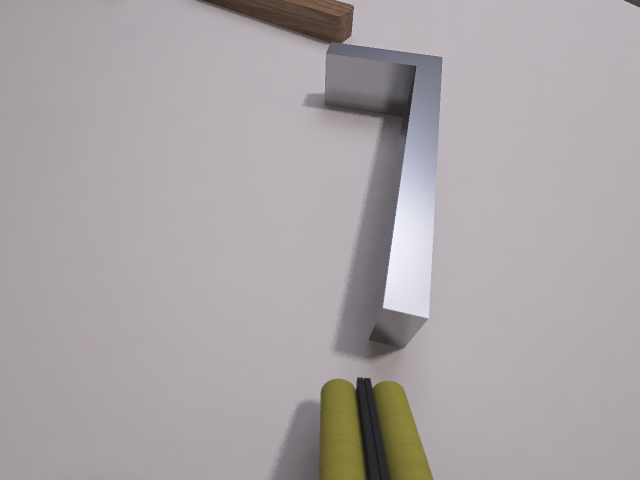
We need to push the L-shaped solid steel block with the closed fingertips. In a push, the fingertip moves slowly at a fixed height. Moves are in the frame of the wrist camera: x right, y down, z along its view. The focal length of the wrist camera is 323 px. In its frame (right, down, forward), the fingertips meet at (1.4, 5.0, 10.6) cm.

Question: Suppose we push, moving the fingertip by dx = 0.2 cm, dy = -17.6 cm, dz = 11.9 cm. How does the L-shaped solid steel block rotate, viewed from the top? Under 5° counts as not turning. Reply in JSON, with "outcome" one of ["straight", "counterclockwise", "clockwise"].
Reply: {"outcome": "clockwise"}

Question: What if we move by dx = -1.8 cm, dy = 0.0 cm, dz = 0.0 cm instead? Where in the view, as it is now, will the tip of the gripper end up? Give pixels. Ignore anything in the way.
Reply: (306, 392)
